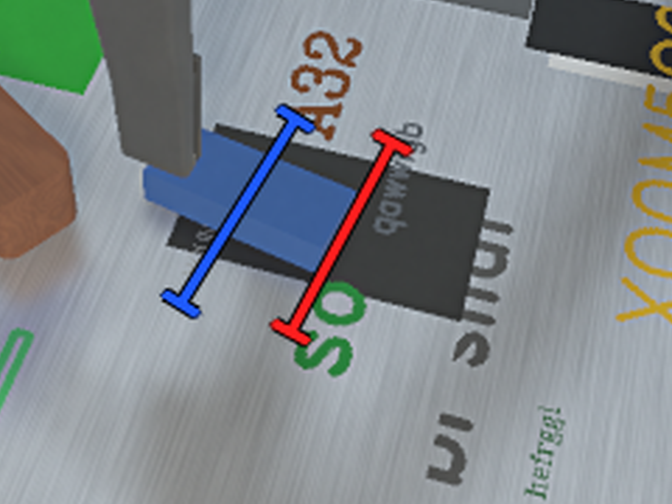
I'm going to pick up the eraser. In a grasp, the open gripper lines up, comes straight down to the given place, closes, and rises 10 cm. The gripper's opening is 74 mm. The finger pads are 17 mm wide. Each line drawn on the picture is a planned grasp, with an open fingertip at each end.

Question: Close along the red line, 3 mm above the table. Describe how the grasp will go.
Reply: It's held firmly, and lifts cleanly.
